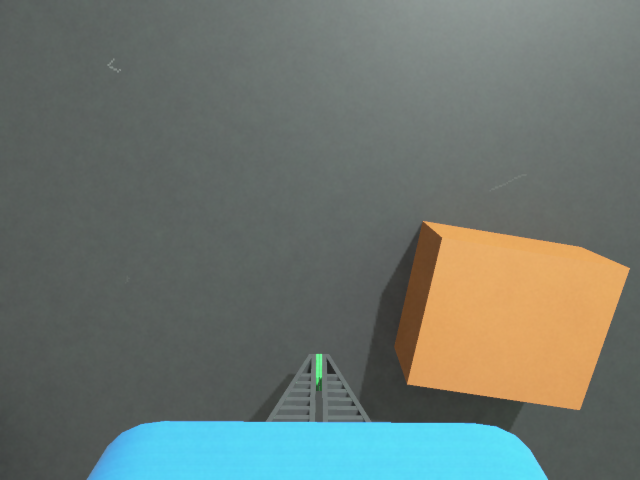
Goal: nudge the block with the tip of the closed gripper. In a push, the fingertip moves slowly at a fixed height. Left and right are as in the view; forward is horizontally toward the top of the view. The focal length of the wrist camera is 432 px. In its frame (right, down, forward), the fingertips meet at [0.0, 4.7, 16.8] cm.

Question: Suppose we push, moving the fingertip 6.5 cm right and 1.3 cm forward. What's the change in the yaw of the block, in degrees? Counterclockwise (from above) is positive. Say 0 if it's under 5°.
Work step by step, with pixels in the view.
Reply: The push goes from [319, 360] to [490, 330].
In the view, it goes mostly right.
The center of mass is at [498, 312].
The push's line passes below the center of mass.
Pushing right, below the center of mass, turns it counterclockwise.
Answer: 20
